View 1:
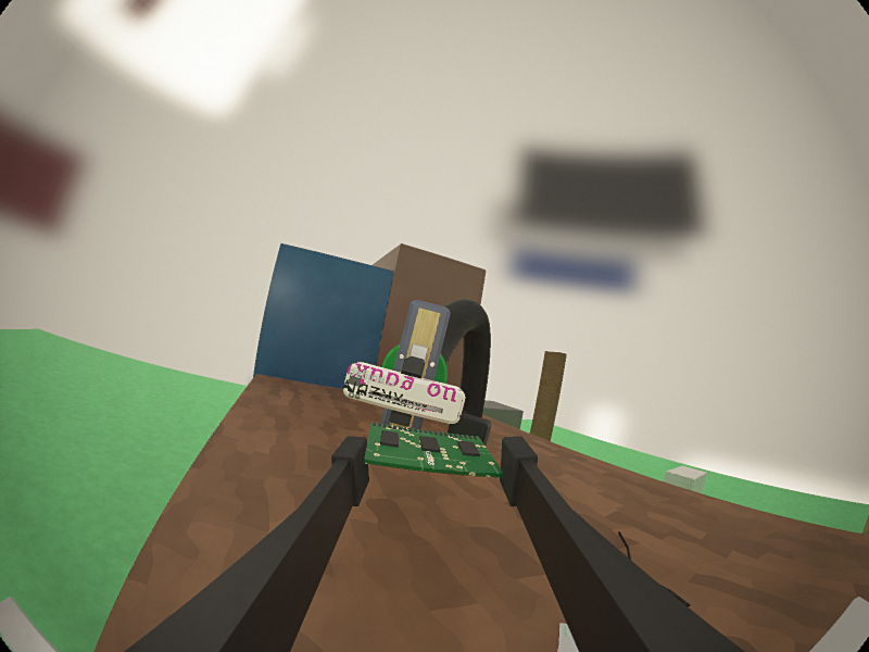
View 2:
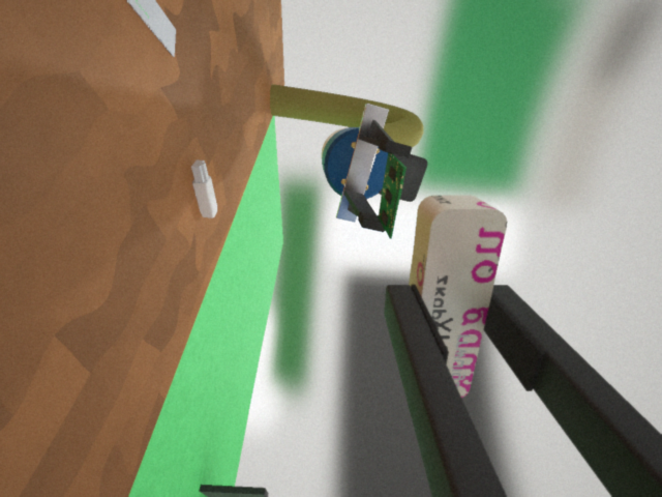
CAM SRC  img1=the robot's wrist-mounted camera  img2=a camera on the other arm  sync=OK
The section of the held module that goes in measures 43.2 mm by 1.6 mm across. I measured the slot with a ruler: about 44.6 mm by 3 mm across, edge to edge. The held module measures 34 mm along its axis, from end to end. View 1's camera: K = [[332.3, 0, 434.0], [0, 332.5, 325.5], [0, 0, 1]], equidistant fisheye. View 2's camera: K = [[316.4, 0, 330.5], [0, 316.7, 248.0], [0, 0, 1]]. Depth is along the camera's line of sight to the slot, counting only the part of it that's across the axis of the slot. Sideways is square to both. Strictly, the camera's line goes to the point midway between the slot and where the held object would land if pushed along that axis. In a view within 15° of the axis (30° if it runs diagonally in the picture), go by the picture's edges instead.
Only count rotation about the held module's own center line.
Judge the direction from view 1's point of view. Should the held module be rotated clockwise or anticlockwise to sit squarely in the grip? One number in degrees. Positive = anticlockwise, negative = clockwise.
+10
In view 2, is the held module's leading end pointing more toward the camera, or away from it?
Toward
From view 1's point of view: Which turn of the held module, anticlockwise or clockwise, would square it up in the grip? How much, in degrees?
Anticlockwise, 10°
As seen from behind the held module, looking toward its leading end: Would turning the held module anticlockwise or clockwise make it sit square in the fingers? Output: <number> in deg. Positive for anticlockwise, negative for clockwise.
+10
